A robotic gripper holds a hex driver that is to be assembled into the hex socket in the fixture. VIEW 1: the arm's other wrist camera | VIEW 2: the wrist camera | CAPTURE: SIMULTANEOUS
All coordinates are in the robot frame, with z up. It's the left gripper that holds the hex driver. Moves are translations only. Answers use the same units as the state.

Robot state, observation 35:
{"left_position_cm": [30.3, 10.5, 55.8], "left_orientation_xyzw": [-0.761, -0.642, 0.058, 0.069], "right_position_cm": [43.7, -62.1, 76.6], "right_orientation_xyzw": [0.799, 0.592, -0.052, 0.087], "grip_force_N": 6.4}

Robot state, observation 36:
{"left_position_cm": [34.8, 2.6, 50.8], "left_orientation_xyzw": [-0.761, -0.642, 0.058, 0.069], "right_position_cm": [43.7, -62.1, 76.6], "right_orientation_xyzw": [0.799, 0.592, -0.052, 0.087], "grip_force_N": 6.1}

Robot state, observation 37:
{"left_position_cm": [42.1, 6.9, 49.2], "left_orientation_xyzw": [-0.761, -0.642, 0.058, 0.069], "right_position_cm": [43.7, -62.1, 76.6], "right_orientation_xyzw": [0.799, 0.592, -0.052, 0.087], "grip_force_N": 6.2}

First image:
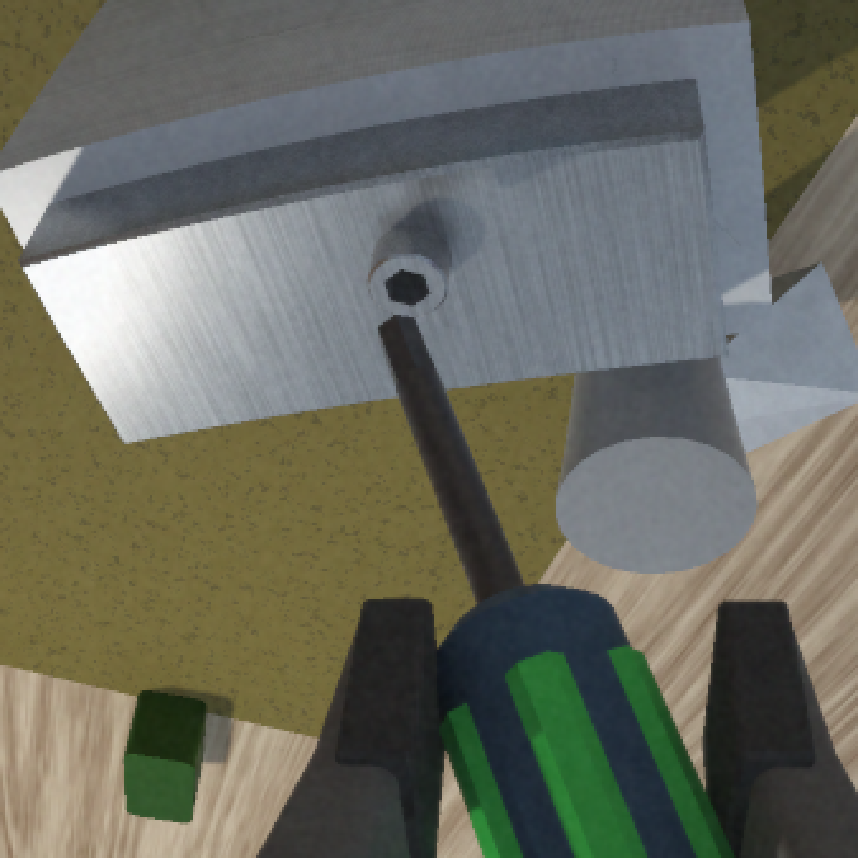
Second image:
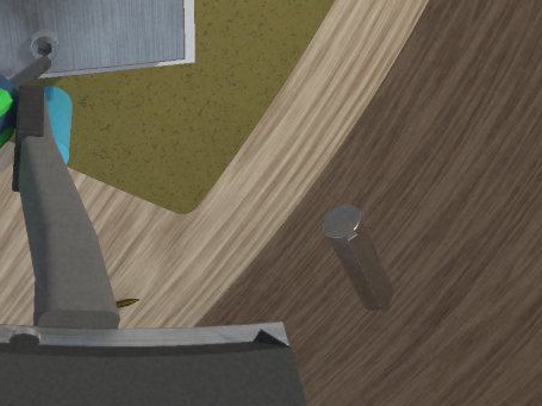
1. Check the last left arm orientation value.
[-0.761, -0.642, 0.058, 0.069]
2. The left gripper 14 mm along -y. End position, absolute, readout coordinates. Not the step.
[42.1, 5.5, 49.2]
